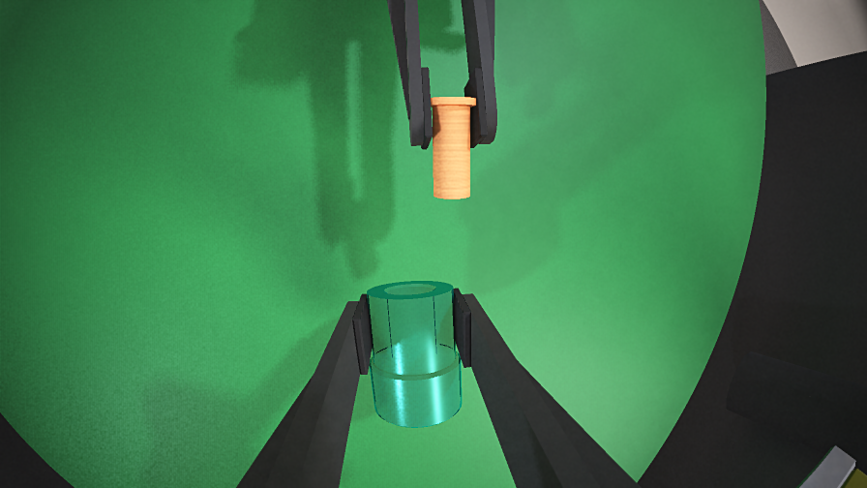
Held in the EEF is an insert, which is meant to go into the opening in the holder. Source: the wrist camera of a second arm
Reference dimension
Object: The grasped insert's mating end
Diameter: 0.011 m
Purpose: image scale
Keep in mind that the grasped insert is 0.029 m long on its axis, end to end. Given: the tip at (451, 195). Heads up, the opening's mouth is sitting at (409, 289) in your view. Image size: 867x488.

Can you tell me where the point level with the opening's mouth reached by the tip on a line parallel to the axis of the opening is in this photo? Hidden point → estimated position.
(456, 285)
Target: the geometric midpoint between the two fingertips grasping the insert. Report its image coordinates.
(452, 143)
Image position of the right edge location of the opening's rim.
(433, 287)
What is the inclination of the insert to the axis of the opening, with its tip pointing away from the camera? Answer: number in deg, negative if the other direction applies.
+14.6
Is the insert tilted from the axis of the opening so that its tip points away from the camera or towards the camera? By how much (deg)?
away, 14.6 degrees
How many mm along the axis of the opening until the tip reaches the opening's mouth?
27.4 mm
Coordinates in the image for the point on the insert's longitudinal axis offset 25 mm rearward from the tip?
(451, 111)
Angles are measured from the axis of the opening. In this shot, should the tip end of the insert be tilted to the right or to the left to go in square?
It should be tilted to the right.
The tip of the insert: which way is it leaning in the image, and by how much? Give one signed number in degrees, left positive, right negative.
2.0°
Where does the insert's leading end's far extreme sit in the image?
(450, 192)
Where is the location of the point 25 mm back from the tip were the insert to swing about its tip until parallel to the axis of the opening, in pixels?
(446, 115)
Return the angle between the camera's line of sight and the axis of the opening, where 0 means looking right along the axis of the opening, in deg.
78.1 degrees
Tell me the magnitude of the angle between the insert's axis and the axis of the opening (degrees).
14.8 degrees
